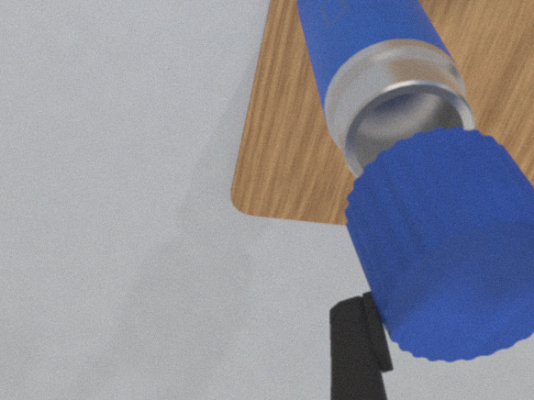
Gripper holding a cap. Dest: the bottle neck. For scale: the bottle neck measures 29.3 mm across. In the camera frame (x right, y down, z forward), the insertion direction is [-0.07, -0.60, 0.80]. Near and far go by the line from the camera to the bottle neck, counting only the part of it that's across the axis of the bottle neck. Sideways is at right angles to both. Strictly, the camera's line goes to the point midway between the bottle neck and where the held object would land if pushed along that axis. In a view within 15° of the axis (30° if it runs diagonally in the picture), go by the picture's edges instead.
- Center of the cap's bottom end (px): (429, 199)
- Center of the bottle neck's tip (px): (409, 140)
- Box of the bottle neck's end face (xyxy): [345, 84, 472, 191]
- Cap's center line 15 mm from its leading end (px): (458, 251)
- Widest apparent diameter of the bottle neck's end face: 131 px
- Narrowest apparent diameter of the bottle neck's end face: 102 px
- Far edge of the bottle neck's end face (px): (427, 186)
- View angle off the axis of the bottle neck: 37°
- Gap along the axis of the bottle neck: 18.5 mm
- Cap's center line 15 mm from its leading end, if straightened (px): (450, 250)
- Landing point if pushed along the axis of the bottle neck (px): (408, 146)

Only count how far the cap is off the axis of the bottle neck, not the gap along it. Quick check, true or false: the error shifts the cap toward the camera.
False

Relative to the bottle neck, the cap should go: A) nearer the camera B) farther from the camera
A

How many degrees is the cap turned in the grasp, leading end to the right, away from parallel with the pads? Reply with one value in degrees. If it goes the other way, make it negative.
-5

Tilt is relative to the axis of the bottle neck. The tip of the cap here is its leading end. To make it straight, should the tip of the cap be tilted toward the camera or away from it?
The tip should be tilted 4° away from the camera.

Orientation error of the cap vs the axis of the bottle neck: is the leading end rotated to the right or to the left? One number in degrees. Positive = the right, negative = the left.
-5
